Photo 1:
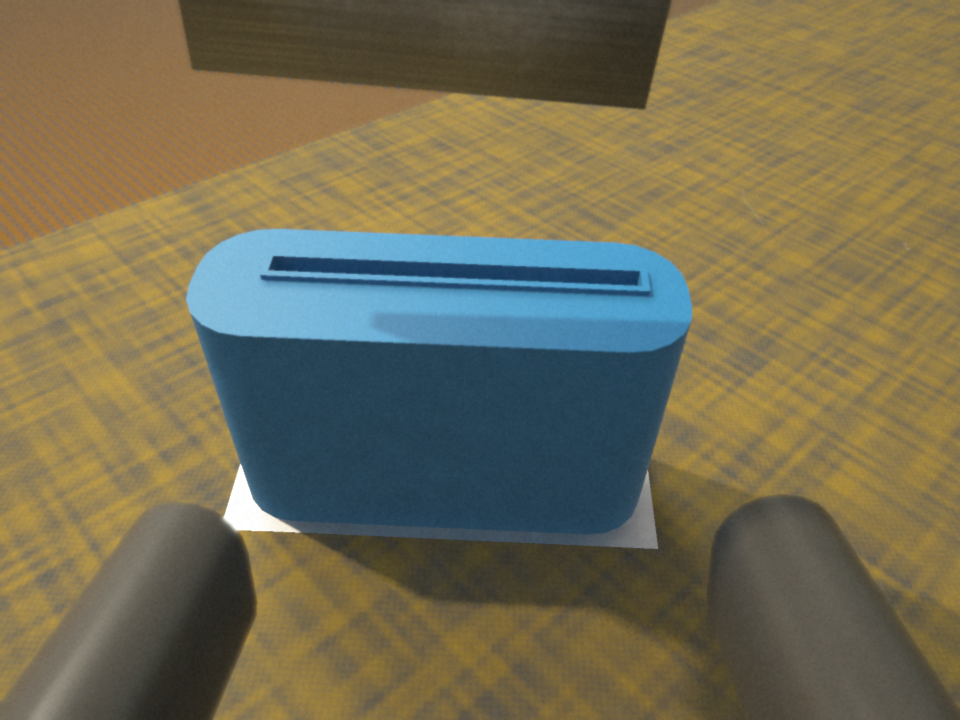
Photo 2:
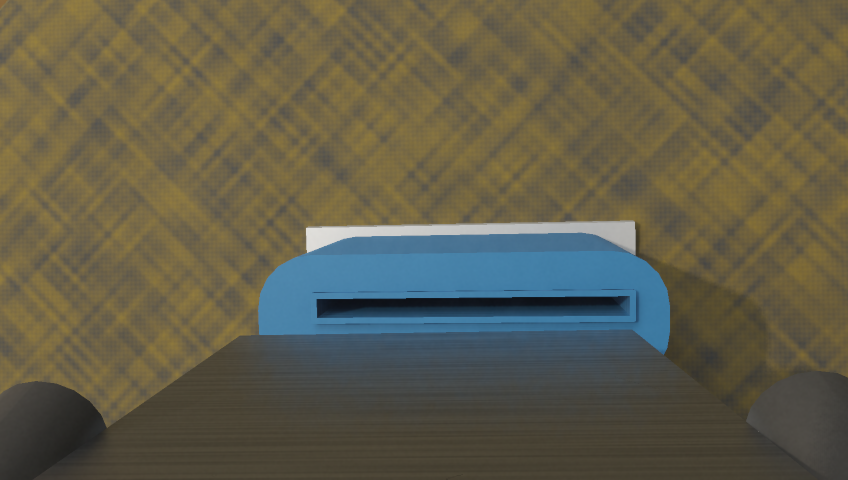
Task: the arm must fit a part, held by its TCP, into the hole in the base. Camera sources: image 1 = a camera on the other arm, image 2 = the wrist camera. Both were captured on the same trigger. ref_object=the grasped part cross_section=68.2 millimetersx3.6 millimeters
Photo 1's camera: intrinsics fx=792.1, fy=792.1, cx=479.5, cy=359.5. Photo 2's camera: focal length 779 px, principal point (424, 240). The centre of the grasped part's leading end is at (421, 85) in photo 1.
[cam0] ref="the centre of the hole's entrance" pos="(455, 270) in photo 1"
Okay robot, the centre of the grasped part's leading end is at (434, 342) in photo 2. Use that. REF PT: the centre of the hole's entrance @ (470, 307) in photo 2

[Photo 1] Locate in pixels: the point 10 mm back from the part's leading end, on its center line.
(422, 19)
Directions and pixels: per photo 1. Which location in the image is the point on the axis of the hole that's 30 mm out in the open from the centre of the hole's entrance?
(454, 124)
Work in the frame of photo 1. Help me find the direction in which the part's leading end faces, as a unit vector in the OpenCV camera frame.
[-0.07, 0.69, 0.72]
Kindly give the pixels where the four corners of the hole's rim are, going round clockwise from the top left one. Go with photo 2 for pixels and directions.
(316, 299), (629, 296), (629, 315), (317, 318)
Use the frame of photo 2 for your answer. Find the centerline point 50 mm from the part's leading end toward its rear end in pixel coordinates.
(422, 433)
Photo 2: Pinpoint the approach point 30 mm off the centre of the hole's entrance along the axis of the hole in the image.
(464, 334)
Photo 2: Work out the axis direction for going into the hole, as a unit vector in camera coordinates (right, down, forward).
[0.09, -0.08, 0.99]
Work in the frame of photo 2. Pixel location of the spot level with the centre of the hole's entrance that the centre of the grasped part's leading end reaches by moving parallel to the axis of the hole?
(447, 308)
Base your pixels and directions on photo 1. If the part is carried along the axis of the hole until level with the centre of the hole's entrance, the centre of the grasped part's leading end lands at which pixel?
(427, 270)
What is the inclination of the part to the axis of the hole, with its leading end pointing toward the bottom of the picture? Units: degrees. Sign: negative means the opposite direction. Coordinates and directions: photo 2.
0
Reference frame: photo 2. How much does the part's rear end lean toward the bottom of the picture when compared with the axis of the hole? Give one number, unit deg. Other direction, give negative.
0
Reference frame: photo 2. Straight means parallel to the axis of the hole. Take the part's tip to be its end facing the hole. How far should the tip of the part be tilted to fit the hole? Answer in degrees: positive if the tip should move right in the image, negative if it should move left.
+3°
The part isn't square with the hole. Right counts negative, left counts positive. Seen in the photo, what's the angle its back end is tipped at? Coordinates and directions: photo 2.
-3°
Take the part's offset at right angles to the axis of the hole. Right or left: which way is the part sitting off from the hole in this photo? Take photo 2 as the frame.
left
